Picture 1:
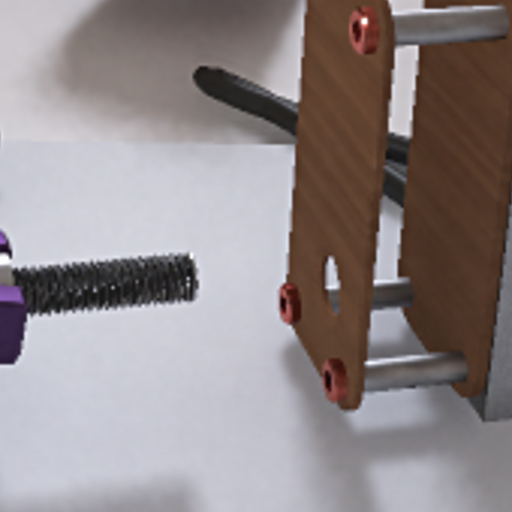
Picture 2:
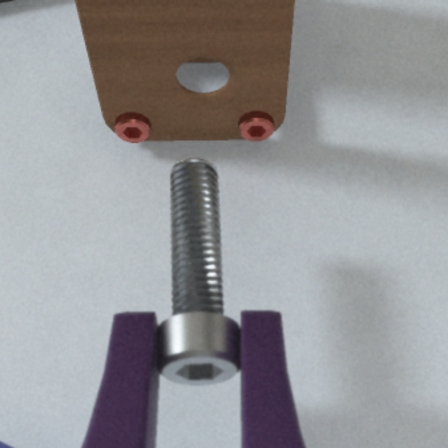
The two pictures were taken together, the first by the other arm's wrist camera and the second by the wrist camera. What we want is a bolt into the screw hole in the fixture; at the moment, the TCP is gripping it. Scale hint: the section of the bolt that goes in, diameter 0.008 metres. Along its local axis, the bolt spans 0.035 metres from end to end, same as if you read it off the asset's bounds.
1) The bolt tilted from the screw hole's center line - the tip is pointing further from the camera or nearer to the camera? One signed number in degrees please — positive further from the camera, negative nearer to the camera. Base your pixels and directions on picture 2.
1

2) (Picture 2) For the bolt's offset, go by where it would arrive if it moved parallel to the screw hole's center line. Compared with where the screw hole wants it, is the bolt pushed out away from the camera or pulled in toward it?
Pulled in

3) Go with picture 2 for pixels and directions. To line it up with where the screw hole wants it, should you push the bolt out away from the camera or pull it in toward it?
Push out
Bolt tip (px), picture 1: (191,277)
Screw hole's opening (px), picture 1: (325,286)
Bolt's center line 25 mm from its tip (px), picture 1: (32,291)
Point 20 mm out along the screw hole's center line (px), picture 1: (203,297)
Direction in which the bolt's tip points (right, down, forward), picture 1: [0.97, -0.06, 0.25]
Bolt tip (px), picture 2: (194,172)
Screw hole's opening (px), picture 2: (203,81)
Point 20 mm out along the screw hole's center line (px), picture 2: (203,175)
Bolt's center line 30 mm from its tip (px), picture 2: (198,338)
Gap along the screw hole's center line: 21.6 mm
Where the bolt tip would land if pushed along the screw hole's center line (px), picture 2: (193,69)
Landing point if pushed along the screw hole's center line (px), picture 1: (324,264)

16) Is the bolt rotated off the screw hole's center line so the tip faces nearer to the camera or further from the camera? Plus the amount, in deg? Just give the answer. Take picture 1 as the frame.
Further, 1°
